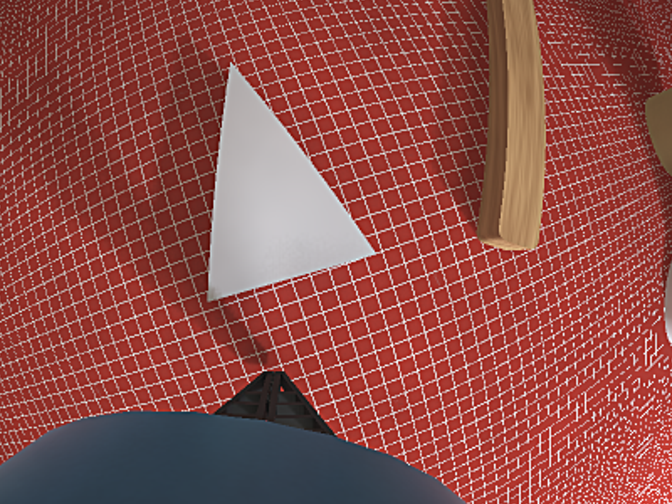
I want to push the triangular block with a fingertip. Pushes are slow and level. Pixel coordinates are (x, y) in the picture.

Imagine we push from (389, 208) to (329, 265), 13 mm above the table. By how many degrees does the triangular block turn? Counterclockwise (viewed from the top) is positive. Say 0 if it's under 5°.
-25
